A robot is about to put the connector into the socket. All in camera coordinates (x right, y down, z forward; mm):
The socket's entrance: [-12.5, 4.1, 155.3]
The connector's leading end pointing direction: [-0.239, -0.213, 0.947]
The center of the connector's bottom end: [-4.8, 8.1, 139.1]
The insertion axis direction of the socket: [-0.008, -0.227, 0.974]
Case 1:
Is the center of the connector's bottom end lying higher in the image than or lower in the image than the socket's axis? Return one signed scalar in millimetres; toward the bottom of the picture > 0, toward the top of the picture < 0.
0.3
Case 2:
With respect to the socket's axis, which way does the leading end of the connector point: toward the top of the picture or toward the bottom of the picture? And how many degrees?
0 degrees
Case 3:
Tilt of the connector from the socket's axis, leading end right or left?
Left
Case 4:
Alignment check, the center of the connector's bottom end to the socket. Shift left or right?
Left
